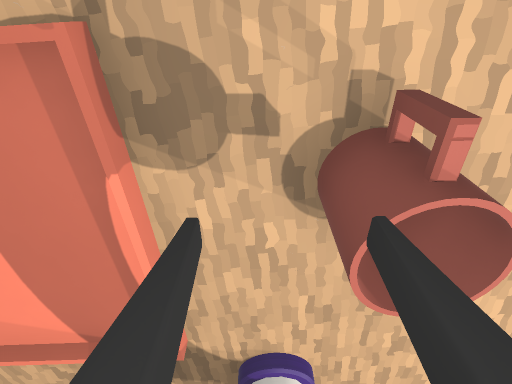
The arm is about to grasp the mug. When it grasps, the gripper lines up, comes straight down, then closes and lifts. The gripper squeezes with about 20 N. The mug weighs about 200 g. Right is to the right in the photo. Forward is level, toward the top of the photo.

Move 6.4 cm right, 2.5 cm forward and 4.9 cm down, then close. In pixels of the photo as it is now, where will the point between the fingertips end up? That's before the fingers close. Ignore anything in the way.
(413, 122)

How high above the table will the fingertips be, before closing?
4.7 cm

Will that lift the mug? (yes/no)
yes
